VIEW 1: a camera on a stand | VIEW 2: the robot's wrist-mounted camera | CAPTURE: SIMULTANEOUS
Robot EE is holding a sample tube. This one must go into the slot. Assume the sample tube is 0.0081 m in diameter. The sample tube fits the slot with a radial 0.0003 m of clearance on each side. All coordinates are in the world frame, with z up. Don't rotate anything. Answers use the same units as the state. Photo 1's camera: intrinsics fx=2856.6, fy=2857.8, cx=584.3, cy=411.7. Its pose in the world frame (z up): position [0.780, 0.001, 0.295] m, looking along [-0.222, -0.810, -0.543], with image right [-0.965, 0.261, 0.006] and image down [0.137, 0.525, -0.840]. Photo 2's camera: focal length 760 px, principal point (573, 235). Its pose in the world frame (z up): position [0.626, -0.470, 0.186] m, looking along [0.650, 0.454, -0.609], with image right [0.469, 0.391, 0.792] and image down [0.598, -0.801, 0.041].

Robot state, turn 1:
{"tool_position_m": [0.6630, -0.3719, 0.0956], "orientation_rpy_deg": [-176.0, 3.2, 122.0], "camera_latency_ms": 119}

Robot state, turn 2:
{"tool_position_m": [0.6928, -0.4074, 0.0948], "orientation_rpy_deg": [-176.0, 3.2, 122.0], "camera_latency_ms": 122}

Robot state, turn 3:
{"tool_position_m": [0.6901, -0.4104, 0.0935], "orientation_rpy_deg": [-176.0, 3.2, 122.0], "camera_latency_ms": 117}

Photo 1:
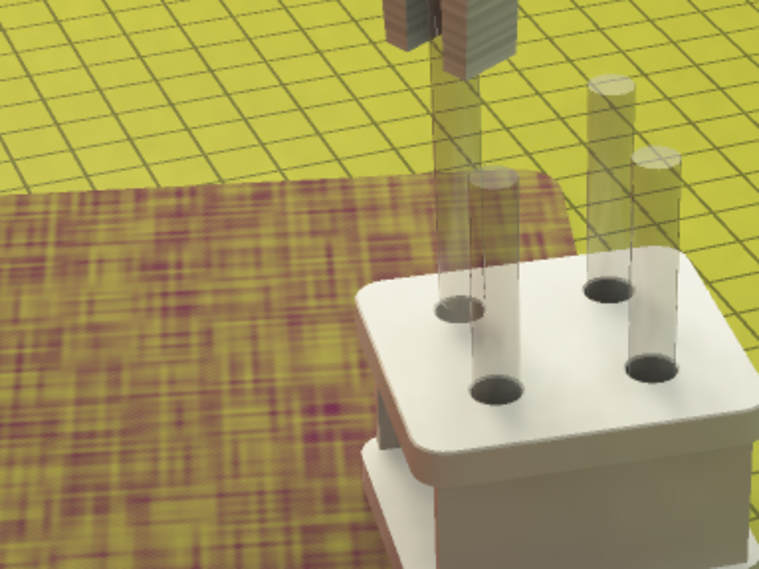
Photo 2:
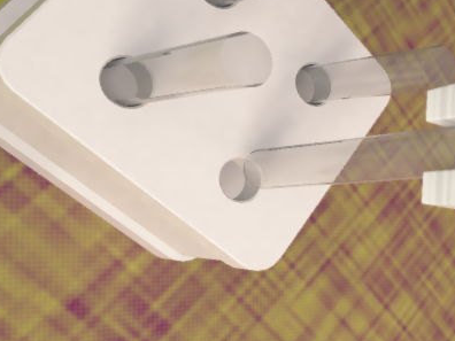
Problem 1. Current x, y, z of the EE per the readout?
[0.6901, -0.4104, 0.0935]
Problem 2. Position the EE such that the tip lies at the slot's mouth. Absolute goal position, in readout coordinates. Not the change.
[0.6900, -0.4131, 0.0900]
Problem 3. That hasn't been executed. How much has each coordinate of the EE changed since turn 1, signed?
[0.0271, -0.0385, -0.0021]
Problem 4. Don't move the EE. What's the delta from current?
[0.0000, 0.0000, 0.0000]
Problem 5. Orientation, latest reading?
[-176.0, 3.2, 122.0]
